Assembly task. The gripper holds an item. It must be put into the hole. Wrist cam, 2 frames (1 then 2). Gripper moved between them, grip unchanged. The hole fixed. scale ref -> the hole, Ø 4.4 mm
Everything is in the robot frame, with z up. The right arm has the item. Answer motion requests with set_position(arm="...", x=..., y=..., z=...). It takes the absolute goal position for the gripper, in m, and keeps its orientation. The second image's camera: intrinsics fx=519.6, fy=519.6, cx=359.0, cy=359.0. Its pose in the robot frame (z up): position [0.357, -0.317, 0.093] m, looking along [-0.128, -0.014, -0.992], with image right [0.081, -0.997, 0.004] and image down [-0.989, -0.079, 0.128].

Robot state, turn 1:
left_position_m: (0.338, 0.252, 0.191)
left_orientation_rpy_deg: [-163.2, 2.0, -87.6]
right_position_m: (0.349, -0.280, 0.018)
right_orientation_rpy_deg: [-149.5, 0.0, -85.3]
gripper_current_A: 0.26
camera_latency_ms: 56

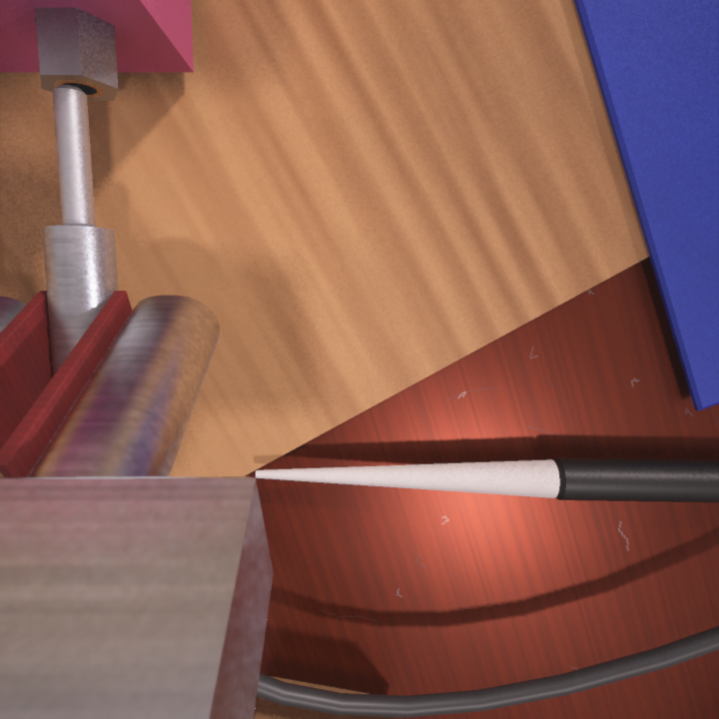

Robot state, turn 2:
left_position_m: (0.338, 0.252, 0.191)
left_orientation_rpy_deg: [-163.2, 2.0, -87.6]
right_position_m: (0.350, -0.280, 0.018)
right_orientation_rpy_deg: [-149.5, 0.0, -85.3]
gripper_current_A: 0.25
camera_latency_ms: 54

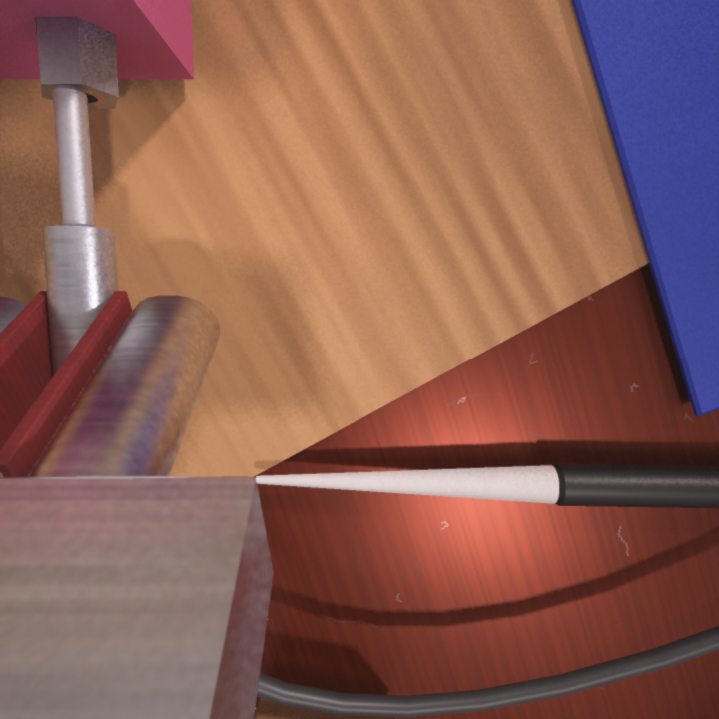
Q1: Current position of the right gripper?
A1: (0.350, -0.280, 0.018)
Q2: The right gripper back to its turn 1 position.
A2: set_position(arm="right", x=0.349, y=-0.280, z=0.018)
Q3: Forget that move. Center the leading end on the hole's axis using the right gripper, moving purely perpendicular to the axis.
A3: set_position(arm="right", x=0.350, y=-0.280, z=0.015)
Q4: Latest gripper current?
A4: 0.25 A
